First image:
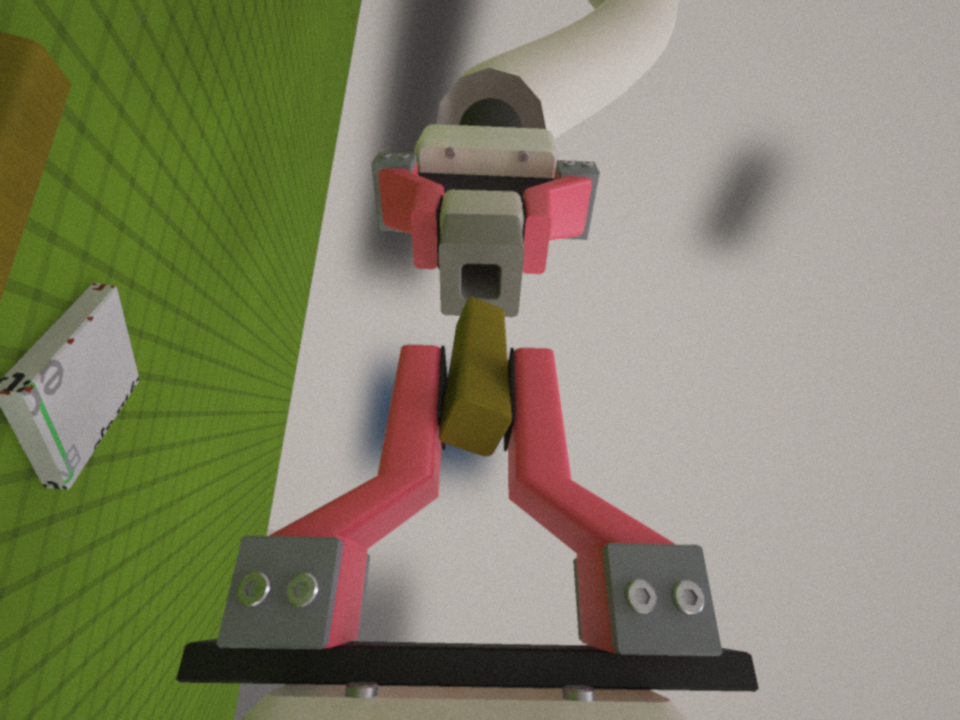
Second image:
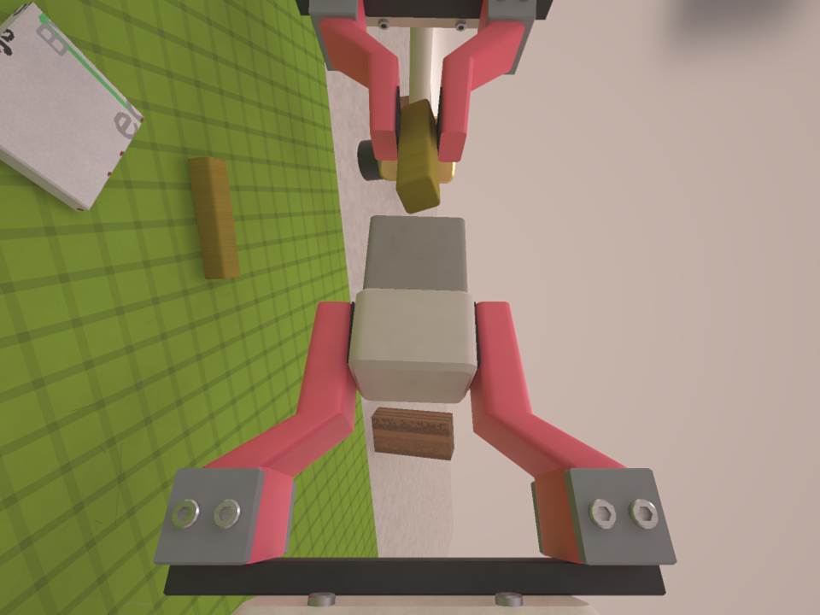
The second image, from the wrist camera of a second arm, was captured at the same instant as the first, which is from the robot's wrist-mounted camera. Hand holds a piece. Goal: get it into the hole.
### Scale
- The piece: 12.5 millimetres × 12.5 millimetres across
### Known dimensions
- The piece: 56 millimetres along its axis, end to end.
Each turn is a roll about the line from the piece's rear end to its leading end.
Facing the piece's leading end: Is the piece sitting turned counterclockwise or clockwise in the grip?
counterclockwise
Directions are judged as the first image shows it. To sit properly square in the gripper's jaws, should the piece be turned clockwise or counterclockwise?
counterclockwise
